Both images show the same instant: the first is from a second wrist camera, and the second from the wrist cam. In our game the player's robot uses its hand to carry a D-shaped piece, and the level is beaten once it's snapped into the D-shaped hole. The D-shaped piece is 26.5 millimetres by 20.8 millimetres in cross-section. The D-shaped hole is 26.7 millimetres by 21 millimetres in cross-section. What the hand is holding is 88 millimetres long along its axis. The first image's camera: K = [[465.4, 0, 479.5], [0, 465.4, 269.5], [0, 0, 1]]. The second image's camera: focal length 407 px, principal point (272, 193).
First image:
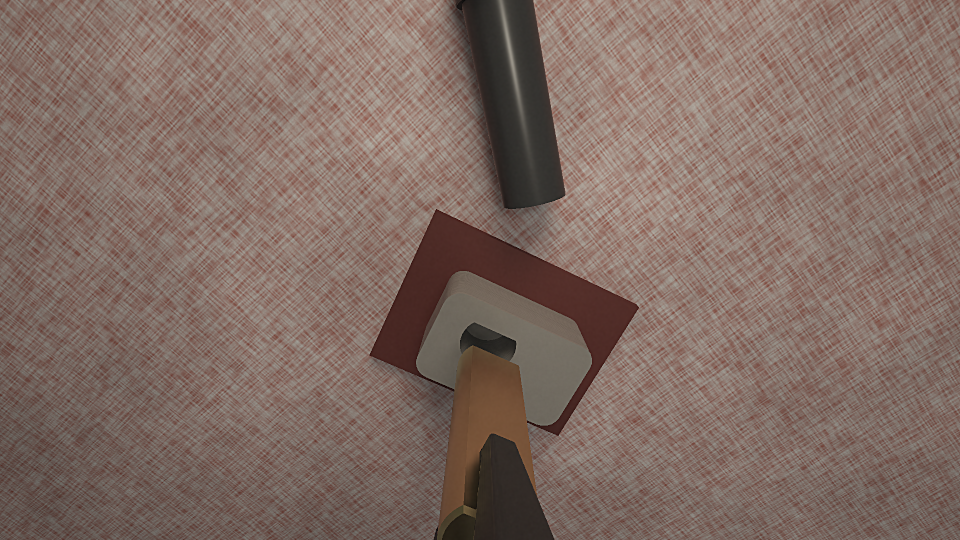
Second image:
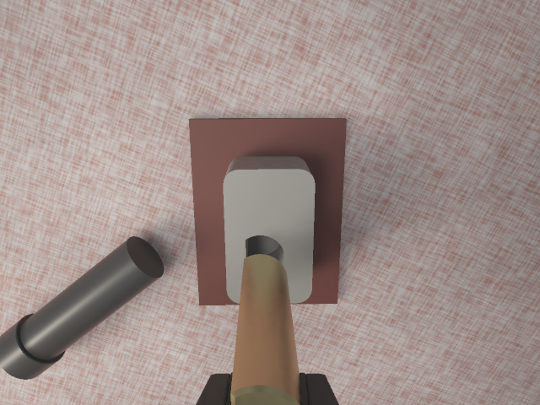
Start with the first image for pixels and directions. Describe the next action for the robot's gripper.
It's lined up and straight, so slide it straight in.
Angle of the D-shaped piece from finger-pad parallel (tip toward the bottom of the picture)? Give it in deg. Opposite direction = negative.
-1
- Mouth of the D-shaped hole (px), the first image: (488, 345)
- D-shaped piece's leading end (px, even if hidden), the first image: (488, 368)
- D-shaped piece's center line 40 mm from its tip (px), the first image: (488, 426)
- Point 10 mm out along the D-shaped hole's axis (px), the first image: (488, 355)
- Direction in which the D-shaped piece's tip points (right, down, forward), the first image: [0.01, -0.30, 0.95]
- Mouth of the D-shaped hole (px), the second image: (260, 258)
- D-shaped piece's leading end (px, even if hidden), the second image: (260, 278)
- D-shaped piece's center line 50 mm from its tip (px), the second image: (259, 342)
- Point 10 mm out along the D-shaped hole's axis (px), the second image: (260, 266)
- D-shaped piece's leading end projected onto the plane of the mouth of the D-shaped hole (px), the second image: (260, 258)
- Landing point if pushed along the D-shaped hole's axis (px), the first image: (487, 345)
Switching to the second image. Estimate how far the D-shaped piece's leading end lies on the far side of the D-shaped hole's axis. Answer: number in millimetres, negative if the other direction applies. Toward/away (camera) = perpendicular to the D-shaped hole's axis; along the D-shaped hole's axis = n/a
0
